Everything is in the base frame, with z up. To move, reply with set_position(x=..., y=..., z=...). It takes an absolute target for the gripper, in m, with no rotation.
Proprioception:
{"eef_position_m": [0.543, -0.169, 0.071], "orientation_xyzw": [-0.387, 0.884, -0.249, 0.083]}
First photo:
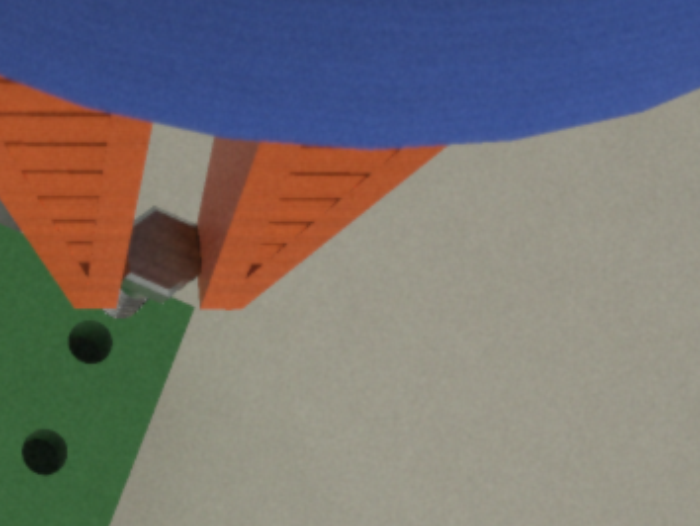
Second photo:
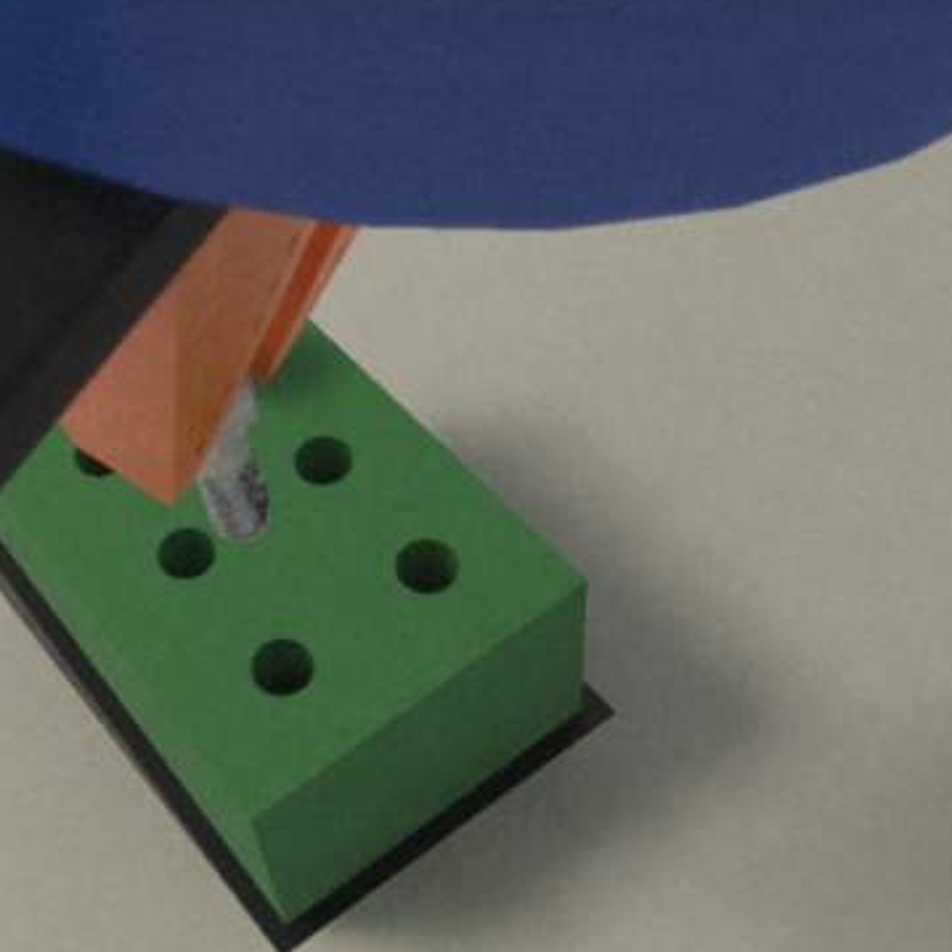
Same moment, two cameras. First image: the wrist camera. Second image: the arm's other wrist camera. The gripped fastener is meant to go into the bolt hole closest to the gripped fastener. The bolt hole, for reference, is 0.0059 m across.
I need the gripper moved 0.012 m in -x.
set_position(x=0.531, y=-0.169, z=0.071)

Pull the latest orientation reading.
[-0.387, 0.884, -0.249, 0.083]
